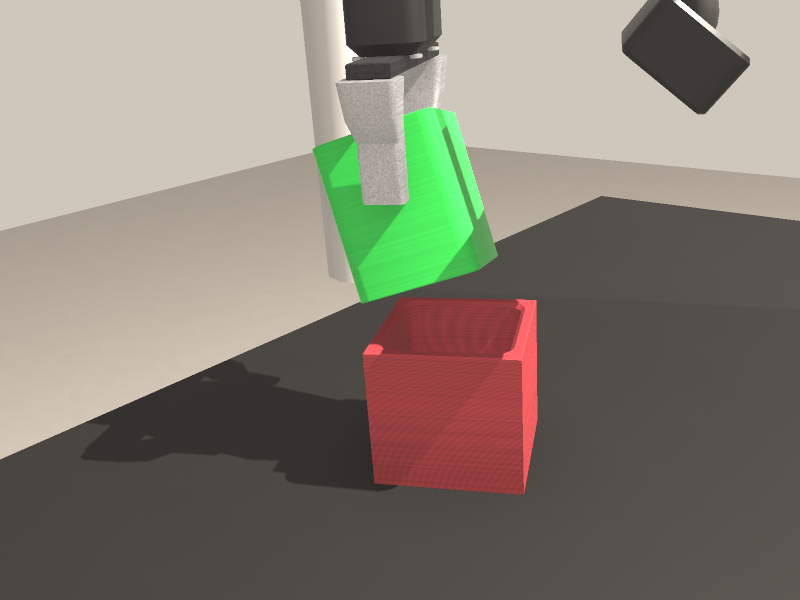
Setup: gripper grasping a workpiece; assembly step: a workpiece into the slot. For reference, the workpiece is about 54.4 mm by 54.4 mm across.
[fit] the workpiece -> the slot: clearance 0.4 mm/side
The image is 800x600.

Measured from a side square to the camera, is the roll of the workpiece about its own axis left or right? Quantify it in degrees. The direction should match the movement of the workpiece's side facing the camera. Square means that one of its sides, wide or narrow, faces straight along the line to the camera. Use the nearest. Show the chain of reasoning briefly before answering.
Across its bottom, its midline runs from [376, 295] to [490, 262]
Square to the camera, that would run from [373, 297] to [490, 260]
So it's rolled about 16° left
Final answer: left, 16 degrees

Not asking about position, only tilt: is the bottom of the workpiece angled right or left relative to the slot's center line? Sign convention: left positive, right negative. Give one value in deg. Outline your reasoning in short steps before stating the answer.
Bottom at [432, 278]
30 mm back along its center line: [412, 214]
If it were straight, that would be at [428, 213]
The difference has a component of 16.7 px left
At about 2.29 px/mm, that's 16.7 / 2.29 = 7.3 mm
Its upper end leans asin(7.3 / 30) = 14° that way, so its bottom points right
Final answer: -14

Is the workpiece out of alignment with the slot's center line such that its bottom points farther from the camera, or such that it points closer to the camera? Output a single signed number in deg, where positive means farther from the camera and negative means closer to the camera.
-15

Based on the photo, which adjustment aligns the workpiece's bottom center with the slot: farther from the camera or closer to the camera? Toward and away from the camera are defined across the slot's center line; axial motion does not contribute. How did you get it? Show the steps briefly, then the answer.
Bottom at [432, 278], slot at [454, 324]
Gap along the axis ≈ 21.7 mm
Pushed straight in, it lands at [434, 324]
Its miss has a component of 1.9 px farther from the camera
Scale that way ≈ 0.85 px/mm
Offset = 1.9 / 0.85 = 2.2 mm
Final answer: closer
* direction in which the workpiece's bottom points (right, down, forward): [0.30, 0.95, 0.09]
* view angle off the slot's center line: 67 degrees
